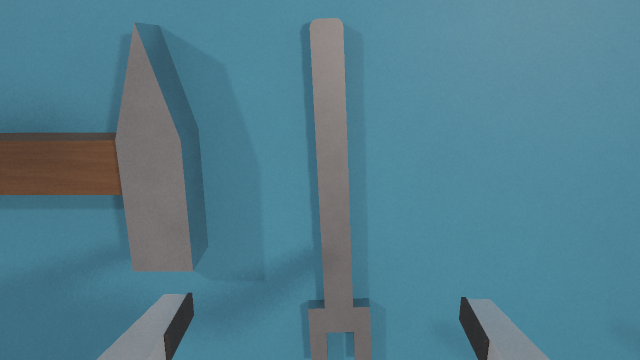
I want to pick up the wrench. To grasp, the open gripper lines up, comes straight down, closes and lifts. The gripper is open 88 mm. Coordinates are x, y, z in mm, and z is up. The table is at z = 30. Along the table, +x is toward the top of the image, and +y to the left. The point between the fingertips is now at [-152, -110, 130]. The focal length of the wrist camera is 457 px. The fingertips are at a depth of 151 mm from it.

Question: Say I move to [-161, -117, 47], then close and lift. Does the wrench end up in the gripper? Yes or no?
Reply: No

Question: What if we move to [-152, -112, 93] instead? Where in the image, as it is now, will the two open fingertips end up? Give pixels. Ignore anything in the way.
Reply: [223, 254] and [438, 257]

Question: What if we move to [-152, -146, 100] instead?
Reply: [304, 263] and [530, 267]

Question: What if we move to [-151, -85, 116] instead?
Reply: [135, 279] and [378, 282]

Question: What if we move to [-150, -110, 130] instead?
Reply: [192, 297] and [460, 301]
